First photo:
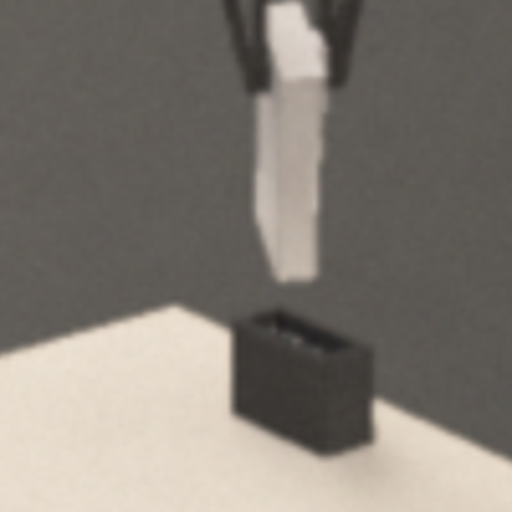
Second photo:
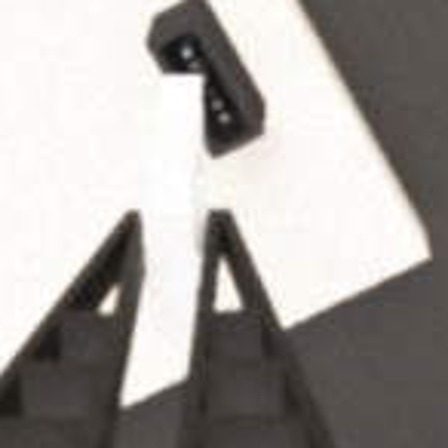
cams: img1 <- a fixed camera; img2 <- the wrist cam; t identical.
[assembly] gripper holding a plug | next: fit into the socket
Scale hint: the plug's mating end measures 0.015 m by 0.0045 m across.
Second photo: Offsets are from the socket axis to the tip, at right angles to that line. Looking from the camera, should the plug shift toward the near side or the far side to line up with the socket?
Near side
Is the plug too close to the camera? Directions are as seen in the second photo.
No.
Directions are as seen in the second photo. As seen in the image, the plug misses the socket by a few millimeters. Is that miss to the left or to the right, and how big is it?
To the left, 1.7 mm
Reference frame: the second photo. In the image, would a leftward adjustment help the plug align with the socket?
No
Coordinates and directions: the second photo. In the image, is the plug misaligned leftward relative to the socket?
Yes
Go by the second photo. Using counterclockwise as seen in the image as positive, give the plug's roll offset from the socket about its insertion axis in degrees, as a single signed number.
-28
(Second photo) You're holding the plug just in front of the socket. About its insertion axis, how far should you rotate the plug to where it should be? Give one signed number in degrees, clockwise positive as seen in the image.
-28°
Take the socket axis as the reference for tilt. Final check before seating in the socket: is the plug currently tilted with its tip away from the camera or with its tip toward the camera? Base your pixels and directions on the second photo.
It is tilted with its tip 13° toward the camera.
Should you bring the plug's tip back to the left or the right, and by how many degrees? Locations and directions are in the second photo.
The right, 3°
